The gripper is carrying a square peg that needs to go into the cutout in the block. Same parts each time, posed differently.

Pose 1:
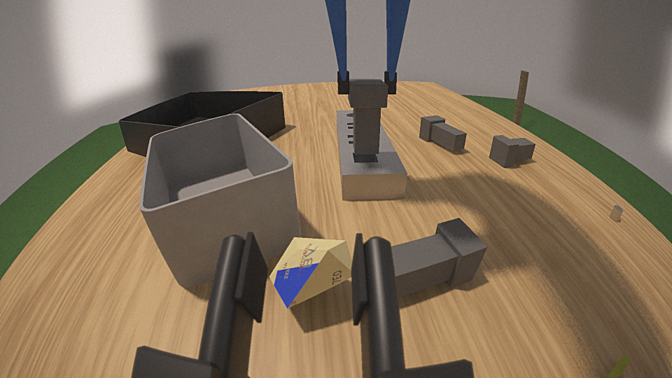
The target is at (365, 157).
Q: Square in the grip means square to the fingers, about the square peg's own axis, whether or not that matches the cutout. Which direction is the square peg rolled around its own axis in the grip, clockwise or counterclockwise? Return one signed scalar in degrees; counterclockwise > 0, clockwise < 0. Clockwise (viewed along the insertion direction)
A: 0

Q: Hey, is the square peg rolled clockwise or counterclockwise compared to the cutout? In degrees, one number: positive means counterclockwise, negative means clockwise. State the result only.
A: 0

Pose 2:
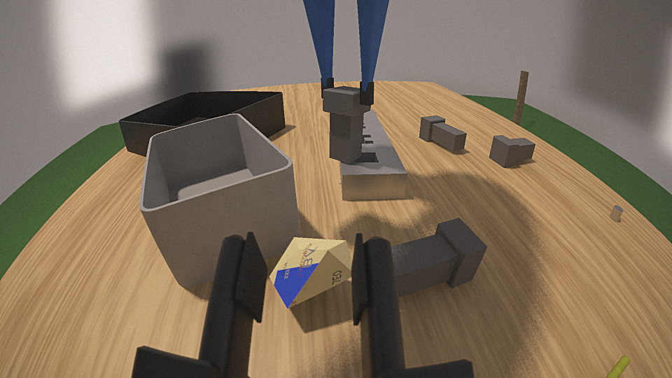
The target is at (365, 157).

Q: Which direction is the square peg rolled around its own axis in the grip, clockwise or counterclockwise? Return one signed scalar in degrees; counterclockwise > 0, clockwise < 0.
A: 0

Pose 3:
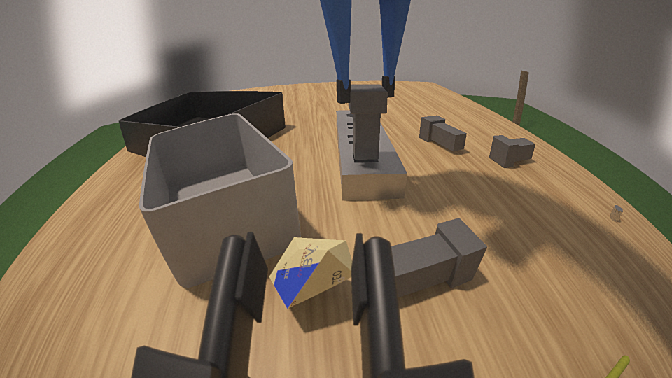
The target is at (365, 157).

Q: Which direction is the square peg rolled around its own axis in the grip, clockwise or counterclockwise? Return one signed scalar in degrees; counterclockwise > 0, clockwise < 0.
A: -27

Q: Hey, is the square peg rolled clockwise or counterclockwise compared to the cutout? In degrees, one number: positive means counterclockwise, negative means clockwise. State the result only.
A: 0

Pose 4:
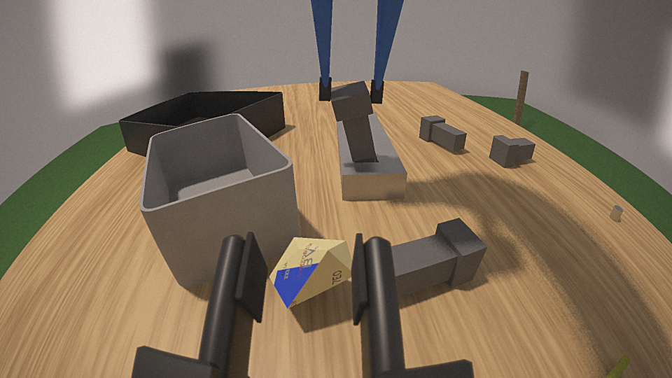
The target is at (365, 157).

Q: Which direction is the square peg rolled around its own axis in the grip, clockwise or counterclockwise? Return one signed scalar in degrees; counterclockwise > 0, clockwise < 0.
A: 1

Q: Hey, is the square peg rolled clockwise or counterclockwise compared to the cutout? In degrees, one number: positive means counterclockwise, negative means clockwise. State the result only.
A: 0

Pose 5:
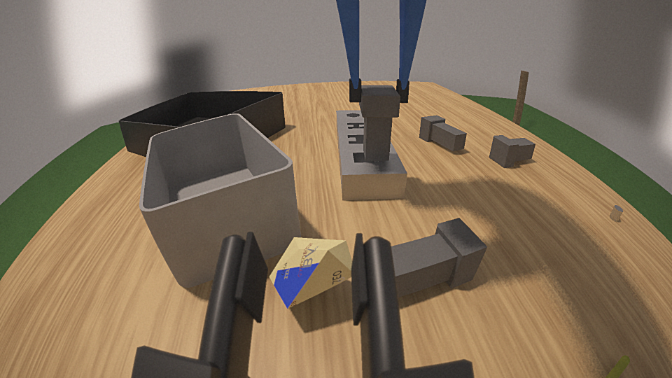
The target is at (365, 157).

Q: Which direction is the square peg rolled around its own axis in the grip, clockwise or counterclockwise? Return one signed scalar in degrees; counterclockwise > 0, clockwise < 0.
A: 0

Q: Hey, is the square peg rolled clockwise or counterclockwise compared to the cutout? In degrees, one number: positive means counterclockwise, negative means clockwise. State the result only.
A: -1
